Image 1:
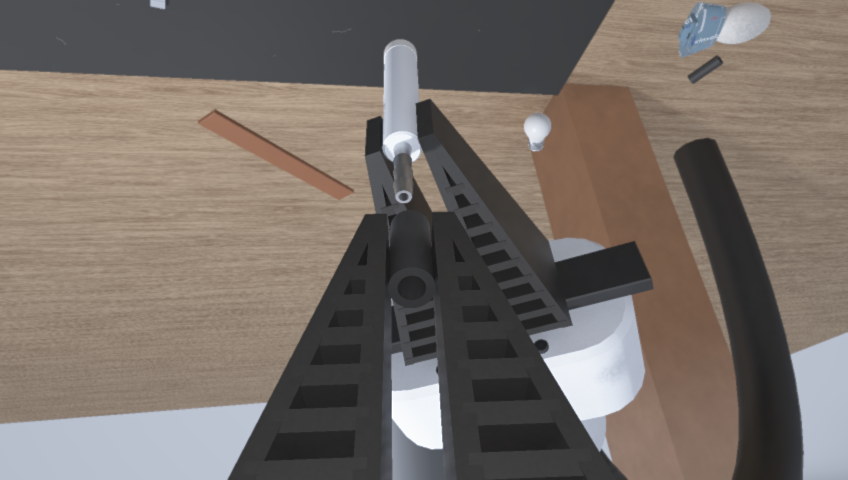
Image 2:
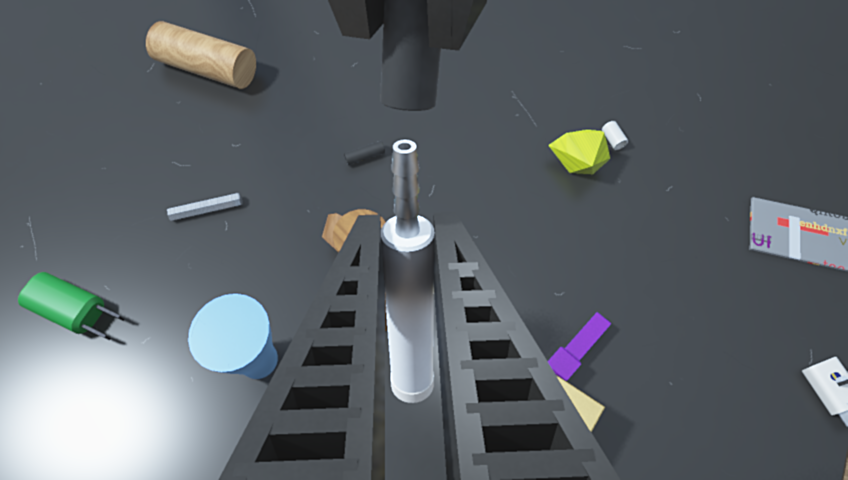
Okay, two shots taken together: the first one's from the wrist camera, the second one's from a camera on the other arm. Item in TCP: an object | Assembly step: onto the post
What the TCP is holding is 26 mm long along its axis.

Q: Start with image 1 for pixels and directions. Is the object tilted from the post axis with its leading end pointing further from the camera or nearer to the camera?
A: further
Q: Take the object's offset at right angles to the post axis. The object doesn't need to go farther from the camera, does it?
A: No, it doesn't.
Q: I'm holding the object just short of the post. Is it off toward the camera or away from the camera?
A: It's off away from the camera.
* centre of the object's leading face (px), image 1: (410, 227)
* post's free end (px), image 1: (403, 196)
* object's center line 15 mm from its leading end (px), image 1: (411, 258)
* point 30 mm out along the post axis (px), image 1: (405, 293)
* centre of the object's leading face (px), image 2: (407, 103)
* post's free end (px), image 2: (404, 146)
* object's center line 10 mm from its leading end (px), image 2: (412, 37)
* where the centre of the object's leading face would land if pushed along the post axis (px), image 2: (409, 152)
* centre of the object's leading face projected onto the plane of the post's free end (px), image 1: (409, 201)
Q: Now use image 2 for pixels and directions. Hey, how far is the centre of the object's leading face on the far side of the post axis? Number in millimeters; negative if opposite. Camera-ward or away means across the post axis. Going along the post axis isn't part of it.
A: -2
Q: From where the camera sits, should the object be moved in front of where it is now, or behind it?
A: behind
